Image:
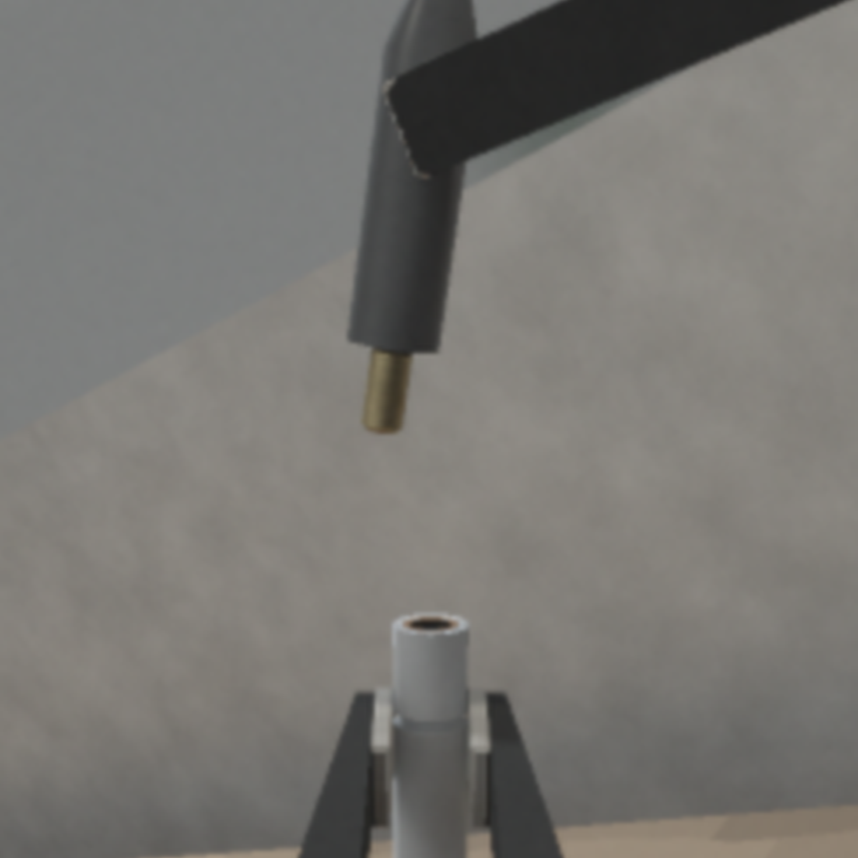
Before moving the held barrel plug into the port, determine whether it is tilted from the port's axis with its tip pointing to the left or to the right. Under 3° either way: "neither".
left
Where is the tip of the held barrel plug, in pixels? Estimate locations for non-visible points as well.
(381, 431)
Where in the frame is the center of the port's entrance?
(430, 624)
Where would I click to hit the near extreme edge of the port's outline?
(431, 630)
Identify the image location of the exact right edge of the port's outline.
(452, 624)
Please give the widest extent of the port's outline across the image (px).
44 px
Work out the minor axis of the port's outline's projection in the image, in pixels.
12 px
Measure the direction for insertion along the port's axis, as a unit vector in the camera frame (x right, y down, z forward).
[0.00, 0.97, 0.25]
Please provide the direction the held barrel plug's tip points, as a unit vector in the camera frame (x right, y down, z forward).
[-0.14, 0.96, 0.26]
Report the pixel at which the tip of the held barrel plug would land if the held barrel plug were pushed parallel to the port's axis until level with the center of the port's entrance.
(382, 624)
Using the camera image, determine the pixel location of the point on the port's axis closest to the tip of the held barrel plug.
(430, 431)
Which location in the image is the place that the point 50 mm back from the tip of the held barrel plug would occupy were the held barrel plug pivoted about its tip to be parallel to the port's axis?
(377, 15)
